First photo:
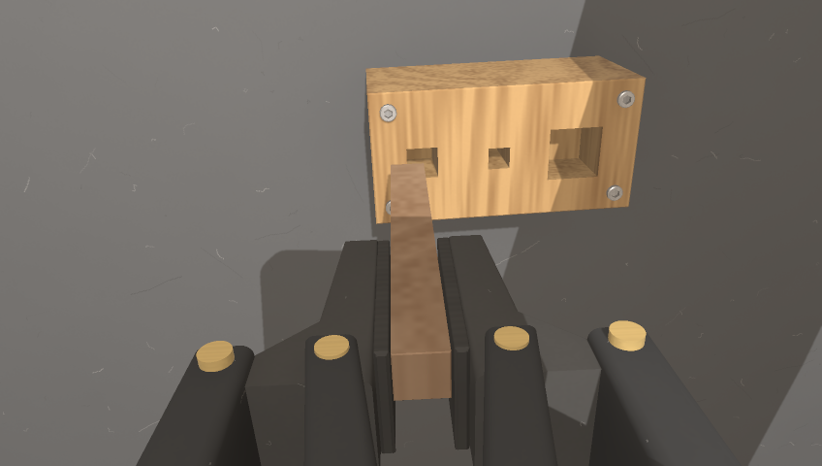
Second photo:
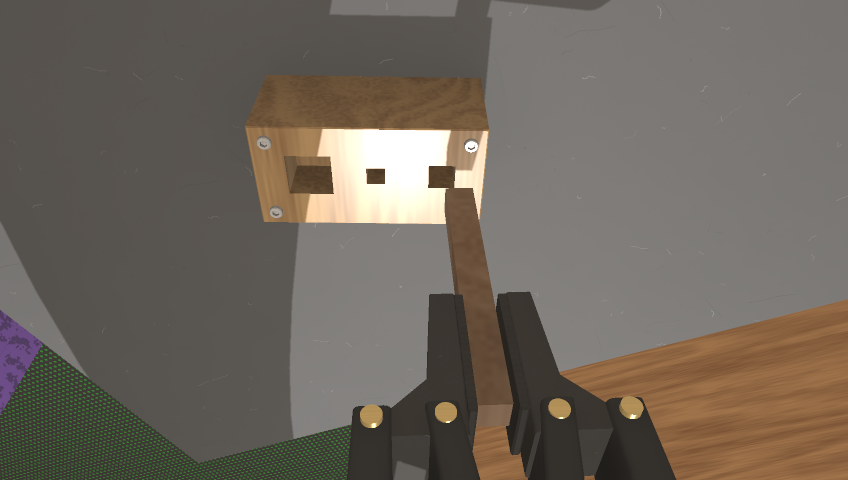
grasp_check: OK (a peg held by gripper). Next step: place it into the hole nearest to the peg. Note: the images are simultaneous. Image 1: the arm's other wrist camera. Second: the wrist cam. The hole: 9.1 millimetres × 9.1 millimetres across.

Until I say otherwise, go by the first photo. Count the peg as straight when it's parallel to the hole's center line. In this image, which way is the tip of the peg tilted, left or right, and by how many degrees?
Right, 2.6 degrees

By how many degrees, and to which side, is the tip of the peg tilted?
2.6° to the right

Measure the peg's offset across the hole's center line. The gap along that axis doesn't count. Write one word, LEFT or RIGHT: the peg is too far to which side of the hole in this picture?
LEFT
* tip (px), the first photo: (407, 179)
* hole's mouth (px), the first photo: (422, 163)
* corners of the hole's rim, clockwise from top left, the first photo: (406, 149), (437, 147), (438, 176), (407, 178)
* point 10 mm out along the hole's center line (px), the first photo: (425, 175)
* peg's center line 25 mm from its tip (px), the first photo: (410, 217)
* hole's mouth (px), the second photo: (441, 177)
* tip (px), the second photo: (458, 198)
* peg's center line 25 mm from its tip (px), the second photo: (466, 249)
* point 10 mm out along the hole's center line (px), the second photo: (442, 194)
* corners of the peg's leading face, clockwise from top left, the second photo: (445, 187), (472, 187), (470, 209), (444, 209)
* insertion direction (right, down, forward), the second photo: [0.00, -0.65, 0.76]
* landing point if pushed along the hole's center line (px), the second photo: (456, 177)
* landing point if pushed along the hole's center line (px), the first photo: (405, 164)

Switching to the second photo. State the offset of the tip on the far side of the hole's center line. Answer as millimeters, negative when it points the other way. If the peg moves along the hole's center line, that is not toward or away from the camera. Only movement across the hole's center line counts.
0
